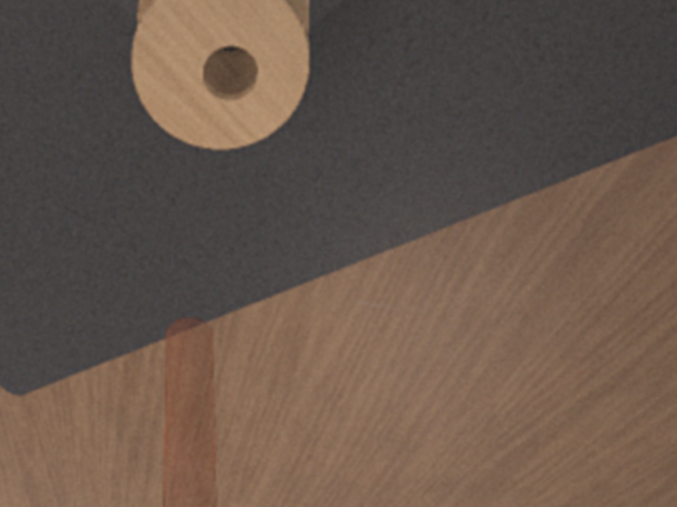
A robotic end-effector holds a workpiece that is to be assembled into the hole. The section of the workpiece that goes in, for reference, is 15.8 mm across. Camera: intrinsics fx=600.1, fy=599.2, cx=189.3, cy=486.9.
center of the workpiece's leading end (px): (189, 331)
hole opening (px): (230, 74)
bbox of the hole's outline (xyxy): [202, 45, 258, 100]
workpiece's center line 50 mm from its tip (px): (189, 462)
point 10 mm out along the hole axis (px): (229, 94)
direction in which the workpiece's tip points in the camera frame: [0.00, -0.90, 0.43]
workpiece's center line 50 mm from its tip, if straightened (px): (179, 468)

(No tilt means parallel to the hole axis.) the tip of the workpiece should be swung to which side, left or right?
right

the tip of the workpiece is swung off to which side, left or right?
left

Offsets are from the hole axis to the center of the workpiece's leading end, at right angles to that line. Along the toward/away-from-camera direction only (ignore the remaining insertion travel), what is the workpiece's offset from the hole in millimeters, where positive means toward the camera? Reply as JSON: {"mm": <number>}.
{"mm": -24.0}

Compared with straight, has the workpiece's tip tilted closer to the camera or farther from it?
Farther from the camera.
